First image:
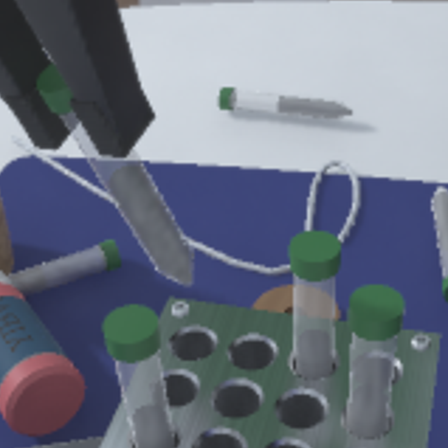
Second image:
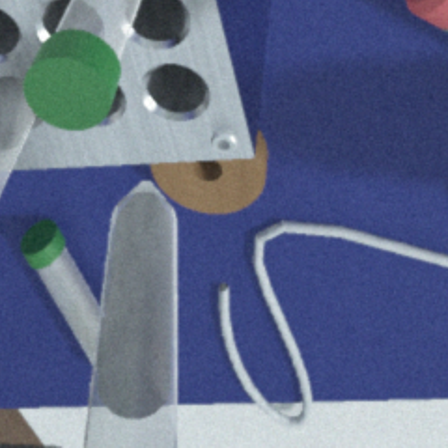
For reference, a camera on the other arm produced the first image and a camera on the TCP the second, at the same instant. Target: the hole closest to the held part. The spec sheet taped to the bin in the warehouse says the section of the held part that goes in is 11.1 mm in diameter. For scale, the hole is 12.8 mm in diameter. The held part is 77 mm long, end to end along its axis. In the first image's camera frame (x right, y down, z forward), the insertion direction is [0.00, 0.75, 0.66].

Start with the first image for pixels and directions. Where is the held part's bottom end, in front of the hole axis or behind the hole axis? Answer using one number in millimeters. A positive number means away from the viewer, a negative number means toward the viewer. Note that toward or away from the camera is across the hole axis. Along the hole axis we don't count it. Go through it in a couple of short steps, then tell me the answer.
The first image: leading end at [188, 282], hole at [192, 343]
The second image: leading end at [145, 187], hole at [174, 92]
Let g be the gap along the axis, d the offset away from the first image's camera, and s the offset to the right in the first image
s ≈ 1.0 mm
In the first image it looks 17.1 mm out along the axis: 0.71 g + 0.7 d = 17.1
In the second image it looks -1.0 mm across the axis (right is positive): 0.72 d - 0.69 s = -1.0
Solving: g = 24.5 mm, d = -0.4 mm
Answer: -0.4
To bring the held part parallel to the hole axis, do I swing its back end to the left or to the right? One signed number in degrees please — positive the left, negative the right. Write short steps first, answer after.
Leading end at [188, 282]
30 mm back along its center line: [145, 211]
If it were straight, that would be at [178, 194]
The difference has a component of 34.2 px to the left
At about 3.87 px/mm, that's 34.2 / 3.87 = 8.8 mm
Its back end leans asin(8.8 / 30) = 17° that way, so its leading end points to the right
Answer: -17
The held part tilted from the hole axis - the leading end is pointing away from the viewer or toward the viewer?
Away
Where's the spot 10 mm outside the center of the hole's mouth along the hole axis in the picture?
[189, 318]
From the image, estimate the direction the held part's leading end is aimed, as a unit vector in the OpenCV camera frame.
[0.27, 0.60, 0.76]
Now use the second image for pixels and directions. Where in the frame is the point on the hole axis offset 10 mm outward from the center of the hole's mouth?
[166, 128]
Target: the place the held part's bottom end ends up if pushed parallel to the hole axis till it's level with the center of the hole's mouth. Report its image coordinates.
[169, 93]
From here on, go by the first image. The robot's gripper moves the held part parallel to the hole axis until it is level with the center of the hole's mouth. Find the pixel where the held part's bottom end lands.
[196, 343]
